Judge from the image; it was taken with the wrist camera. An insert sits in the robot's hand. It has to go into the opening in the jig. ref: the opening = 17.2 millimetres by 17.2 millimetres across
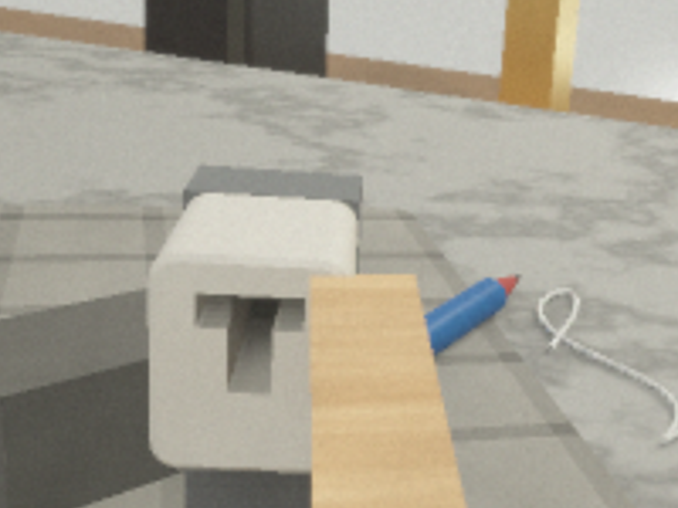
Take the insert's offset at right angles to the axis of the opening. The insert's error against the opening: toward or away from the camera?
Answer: Toward
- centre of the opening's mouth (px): (249, 345)
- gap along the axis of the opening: 4.8 mm
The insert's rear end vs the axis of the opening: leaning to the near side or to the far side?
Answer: far side
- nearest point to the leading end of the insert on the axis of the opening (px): (246, 356)
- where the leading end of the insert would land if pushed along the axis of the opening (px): (363, 310)
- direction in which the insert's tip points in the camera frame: [-0.20, -0.39, 0.90]
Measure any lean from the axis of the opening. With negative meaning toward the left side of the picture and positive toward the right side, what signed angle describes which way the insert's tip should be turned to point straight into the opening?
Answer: +5°
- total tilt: 5°
